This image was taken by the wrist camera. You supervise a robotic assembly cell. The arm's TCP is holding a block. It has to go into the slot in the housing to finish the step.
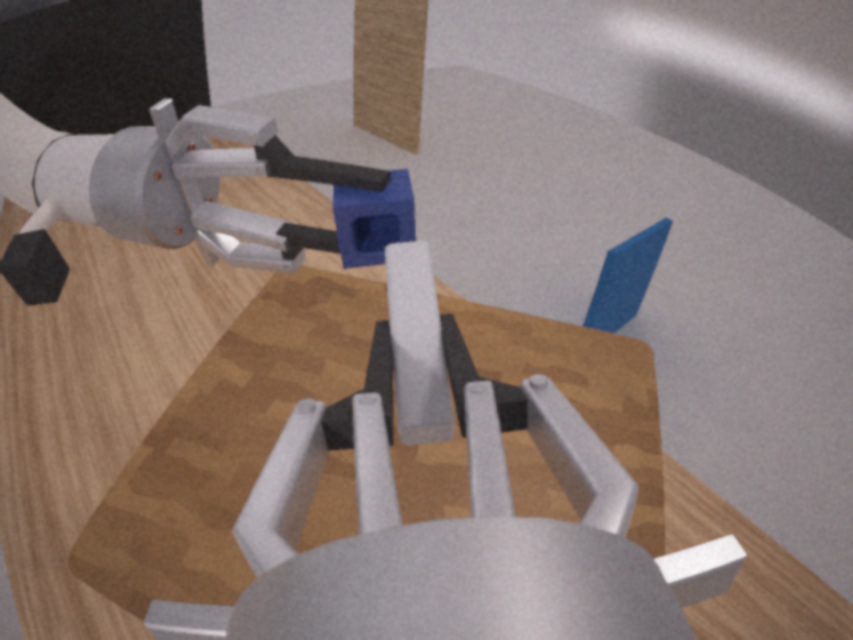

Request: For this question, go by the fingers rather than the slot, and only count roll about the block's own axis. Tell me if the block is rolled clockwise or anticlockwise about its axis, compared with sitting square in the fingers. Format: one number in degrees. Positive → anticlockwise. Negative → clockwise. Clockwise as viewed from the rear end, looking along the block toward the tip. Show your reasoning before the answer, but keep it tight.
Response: Across its tip, its midline runs from (388, 257) to (427, 253)
Square in the fingers, that would run from (388, 257) to (427, 253)
So it's rolled about 0°
Answer: 0
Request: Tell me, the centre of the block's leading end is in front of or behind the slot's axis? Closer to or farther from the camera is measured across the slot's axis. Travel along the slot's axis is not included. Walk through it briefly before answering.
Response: Tip at (408, 255), slot at (376, 235)
Gap along the axis ≈ 12.8 mm
Pushed straight in, it lands at (404, 235)
Its miss has a component of 3.3 px away from the viewer
Scale that way ≈ 1.97 px/mm
Offset = 3.3 / 1.97 = 1.7 mm
Answer: Behind
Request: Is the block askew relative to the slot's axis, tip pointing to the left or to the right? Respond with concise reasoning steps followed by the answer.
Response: Tip at (408, 255)
50 mm back along its center line: (420, 373)
If it were straight, that would be at (425, 359)
The difference has a component of 6.7 px to the left
At about 3.16 px/mm, that's 6.7 / 3.16 = 2.1 mm
Its rear end leans asin(2.1 / 50) = 2° that way, so its tip points to the right
Answer: Right
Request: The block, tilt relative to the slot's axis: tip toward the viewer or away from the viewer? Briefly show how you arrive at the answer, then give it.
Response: Tip at (408, 255)
50 mm back along its center line: (420, 373)
If it were straight, that would be at (425, 359)
The difference has a component of 14.1 px away from the viewer
At about 1.87 px/mm, that's 14.1 / 1.87 = 7.5 mm
Its rear end leans asin(7.5 / 50) = 9° that way, so its tip points toward the viewer
Answer: Toward
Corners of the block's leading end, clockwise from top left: (386, 244), (427, 240), (428, 266), (390, 270)
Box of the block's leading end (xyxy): [386, 240, 428, 270]
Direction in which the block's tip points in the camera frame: [-0.11, -0.83, 0.55]
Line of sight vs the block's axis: 49 degrees
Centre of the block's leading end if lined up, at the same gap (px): (378, 256)
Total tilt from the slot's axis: 9 degrees
